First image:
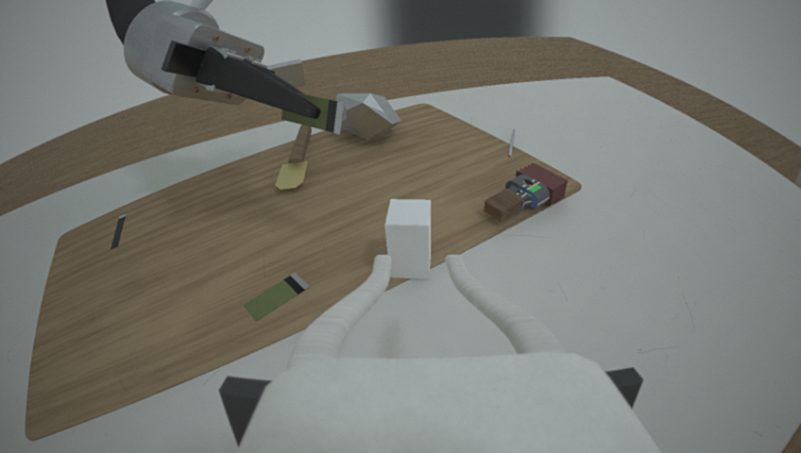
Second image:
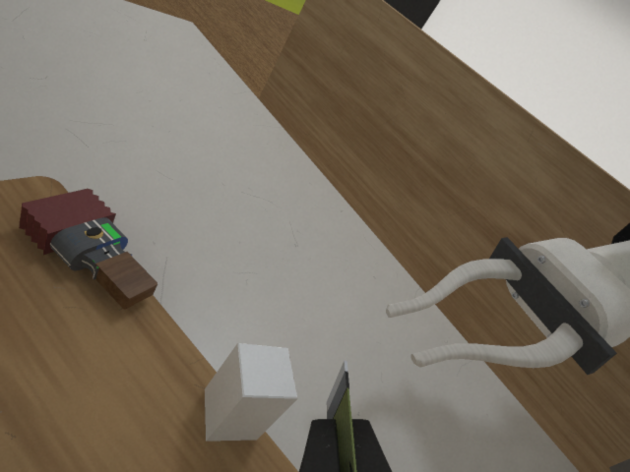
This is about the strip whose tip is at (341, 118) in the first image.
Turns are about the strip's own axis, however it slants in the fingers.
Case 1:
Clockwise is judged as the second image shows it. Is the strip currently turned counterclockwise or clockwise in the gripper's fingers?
Clockwise

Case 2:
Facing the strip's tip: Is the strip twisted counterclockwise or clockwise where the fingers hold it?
Counterclockwise

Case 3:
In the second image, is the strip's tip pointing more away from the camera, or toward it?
Away

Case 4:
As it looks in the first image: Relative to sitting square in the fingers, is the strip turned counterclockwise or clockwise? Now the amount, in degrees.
15° counterclockwise
